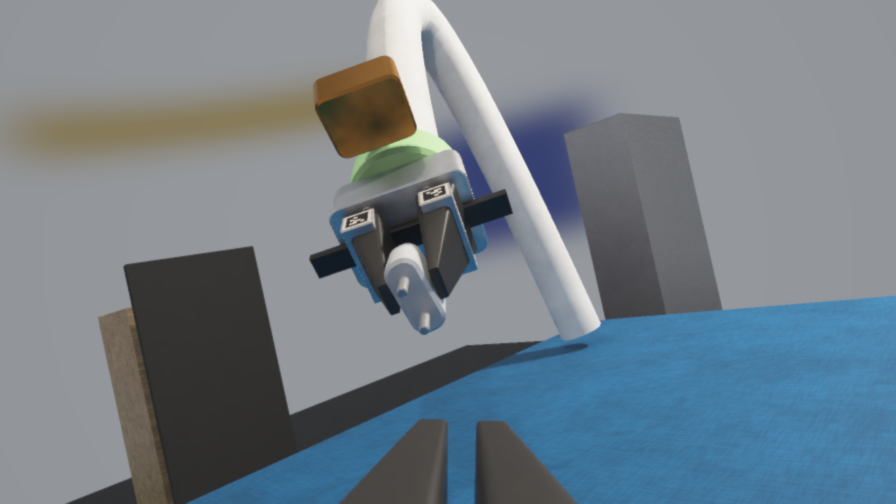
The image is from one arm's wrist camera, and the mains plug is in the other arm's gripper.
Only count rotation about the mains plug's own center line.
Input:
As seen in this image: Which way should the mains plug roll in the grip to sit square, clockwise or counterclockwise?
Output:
Clockwise

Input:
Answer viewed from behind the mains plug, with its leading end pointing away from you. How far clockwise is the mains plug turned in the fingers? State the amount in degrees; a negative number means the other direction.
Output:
8.8

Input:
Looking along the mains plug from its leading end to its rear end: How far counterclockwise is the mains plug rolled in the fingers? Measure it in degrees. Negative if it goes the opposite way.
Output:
8.8
